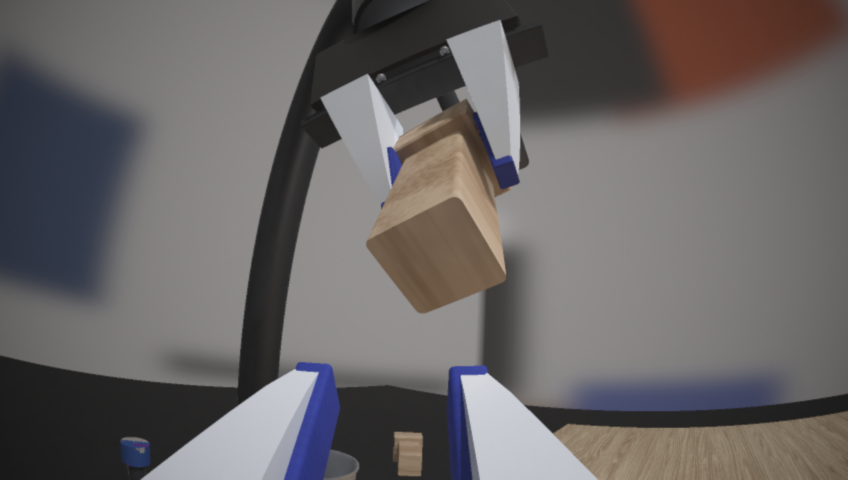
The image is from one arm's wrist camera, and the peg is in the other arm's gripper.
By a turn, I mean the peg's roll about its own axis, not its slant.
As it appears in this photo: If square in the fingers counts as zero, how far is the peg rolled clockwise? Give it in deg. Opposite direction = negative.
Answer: -8.0
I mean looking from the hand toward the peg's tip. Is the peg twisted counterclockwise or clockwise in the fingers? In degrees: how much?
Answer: 8.0° clockwise
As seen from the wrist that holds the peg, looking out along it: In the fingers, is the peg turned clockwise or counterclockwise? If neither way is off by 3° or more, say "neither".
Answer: Clockwise
